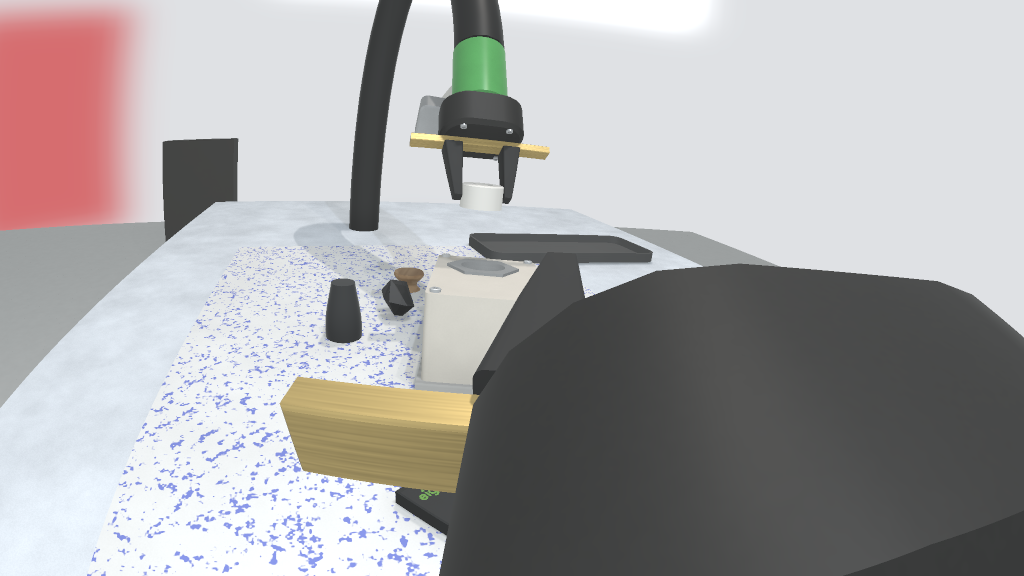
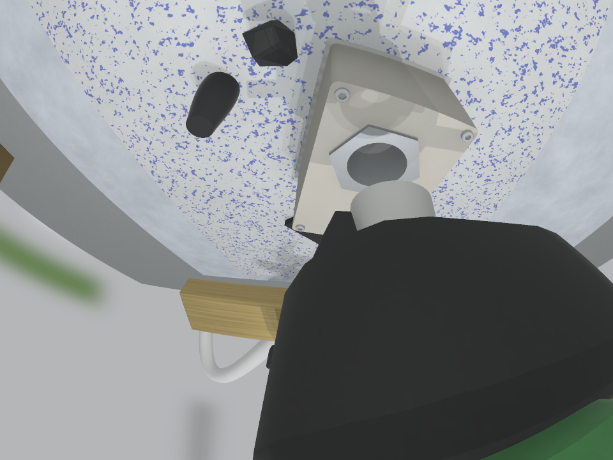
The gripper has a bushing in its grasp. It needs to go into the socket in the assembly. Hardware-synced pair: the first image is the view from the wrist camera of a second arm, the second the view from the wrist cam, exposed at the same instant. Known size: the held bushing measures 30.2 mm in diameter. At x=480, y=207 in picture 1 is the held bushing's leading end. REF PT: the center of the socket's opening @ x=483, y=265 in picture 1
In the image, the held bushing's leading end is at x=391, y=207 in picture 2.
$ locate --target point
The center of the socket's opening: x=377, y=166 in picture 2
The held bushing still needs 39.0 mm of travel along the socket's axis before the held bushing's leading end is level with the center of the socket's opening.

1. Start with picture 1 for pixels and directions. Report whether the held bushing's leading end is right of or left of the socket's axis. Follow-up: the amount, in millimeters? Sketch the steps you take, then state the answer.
Leading end at x=480, y=207, socket at x=483, y=265
Gap along the axis ≈ 39.0 mm
Pushed straight in, it lands at x=475, y=260
Its miss has a component of 8.0 px left
Scale that way ≈ 1.4 px/mm
Offset = 8.0 / 1.4 = 5.7 mm
Final answer: 5.7 mm left
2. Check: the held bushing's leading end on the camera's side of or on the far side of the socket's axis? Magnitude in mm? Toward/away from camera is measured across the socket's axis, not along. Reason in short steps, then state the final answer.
Picture 1: leading end at x=480, y=207, socket at x=483, y=265
Picture 2: leading end at x=391, y=207, socket at x=377, y=166
Let g be the gap along the axis, d the offset away from picture 1's camera, and s the offset to the right in picture 1
s ≈ -5.7 mm
In picture 1 it looks 41.5 mm out along the axis: 0.98 g + 0.2 d = 41.5
In picture 2 it looks 15.3 mm out along the axis: 0.7 g - 0.62 d + 0.35 s = 15.3
Solving: g = 39.0 mm, d = 16.2 mm
Final answer: 16.2 mm to the far side
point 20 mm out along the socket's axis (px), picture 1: x=485, y=237
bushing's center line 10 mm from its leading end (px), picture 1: x=481, y=193
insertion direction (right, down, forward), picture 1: [-0.10, 0.96, 0.24]
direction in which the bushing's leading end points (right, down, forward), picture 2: [0.07, -0.87, 0.49]
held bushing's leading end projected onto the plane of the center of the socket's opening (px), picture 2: x=379, y=139
